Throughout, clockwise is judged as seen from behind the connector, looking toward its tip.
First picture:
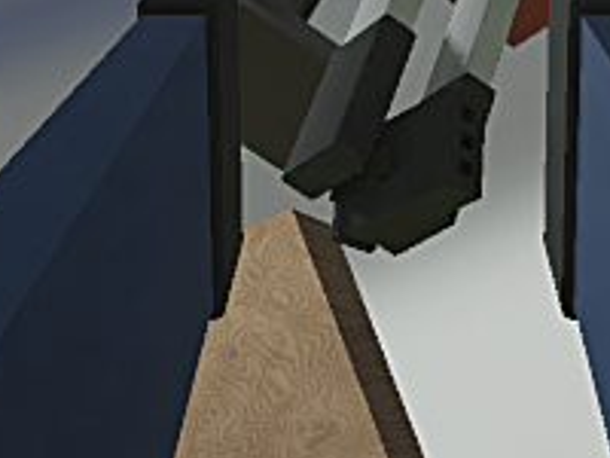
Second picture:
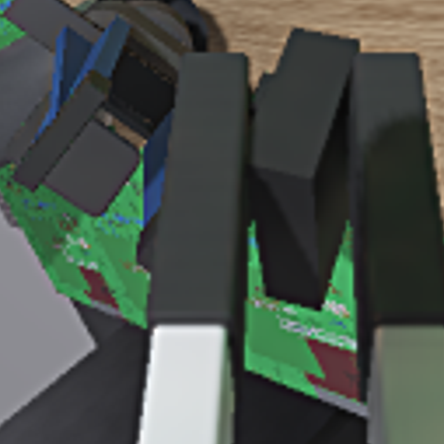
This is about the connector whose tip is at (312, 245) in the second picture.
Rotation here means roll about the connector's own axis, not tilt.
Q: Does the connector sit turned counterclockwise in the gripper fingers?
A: no
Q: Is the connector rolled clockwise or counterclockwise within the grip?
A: clockwise
